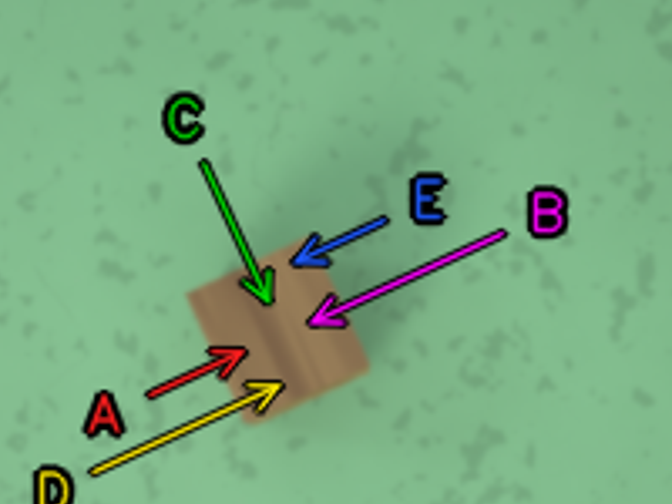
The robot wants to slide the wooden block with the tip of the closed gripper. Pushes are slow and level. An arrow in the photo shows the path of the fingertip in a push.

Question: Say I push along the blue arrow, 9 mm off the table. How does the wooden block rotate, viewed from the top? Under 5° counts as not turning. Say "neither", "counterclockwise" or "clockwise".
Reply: counterclockwise
